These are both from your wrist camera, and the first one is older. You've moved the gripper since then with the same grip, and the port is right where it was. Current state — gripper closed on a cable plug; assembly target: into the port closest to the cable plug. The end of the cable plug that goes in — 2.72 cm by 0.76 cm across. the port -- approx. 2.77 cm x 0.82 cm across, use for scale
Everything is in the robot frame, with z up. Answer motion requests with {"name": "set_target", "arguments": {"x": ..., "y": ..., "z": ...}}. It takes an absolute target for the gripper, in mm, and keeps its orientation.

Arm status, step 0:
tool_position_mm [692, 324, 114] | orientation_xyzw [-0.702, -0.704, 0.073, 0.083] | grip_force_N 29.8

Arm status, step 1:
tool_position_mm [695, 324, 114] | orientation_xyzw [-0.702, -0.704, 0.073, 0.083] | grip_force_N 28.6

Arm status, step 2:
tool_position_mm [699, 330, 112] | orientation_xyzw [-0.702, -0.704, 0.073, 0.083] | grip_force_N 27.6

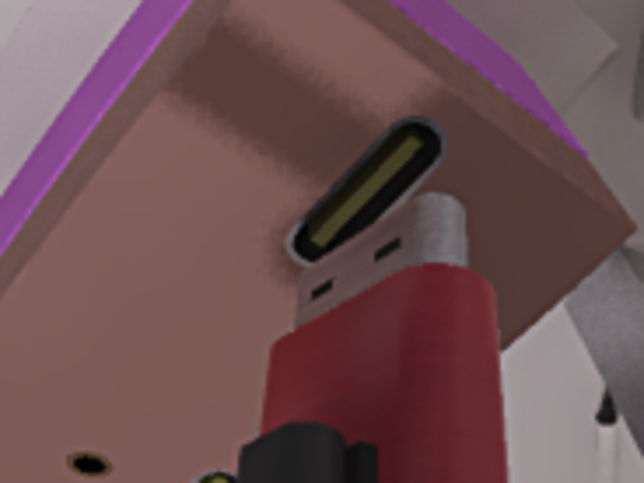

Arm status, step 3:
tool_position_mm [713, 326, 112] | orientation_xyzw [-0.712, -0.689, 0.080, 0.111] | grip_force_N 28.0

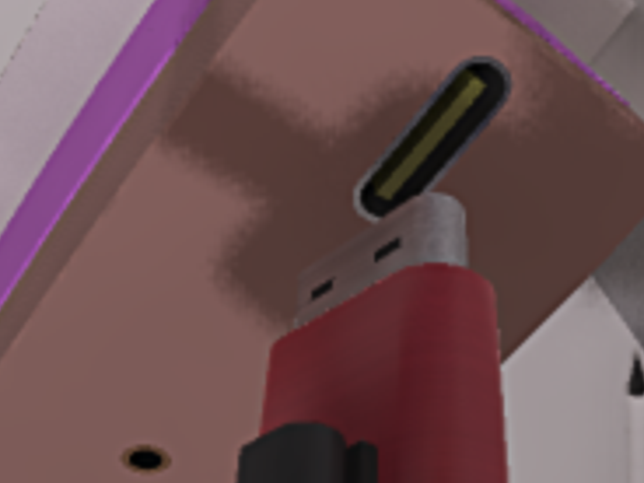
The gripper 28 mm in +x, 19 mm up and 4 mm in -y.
{"name": "set_target", "arguments": {"x": 741, "y": 322, "z": 131}}
